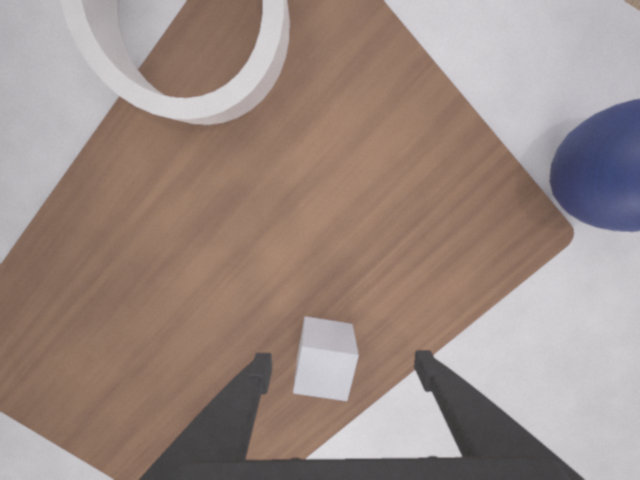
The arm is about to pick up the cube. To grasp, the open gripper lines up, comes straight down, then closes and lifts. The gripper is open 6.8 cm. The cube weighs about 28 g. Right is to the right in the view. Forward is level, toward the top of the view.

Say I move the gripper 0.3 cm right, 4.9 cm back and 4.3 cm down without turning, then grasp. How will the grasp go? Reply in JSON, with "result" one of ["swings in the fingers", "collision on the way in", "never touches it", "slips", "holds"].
{"result": "never touches it"}

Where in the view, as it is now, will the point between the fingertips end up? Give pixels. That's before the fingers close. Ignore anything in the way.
(341, 379)
